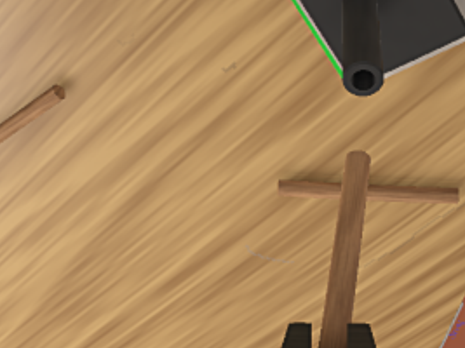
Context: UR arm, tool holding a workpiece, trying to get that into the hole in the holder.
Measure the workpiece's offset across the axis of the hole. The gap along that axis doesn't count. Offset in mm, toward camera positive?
-3 mm

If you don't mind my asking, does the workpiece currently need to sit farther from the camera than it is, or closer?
closer

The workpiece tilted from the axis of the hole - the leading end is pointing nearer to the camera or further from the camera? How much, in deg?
Nearer, 13°
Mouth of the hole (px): [363, 80]
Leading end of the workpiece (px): [358, 157]
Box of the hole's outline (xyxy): [351, 69, 375, 90]
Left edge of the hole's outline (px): [350, 80]
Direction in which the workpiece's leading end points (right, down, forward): [0.13, -0.63, 0.77]
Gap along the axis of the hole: 18 mm
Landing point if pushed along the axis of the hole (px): [356, 94]
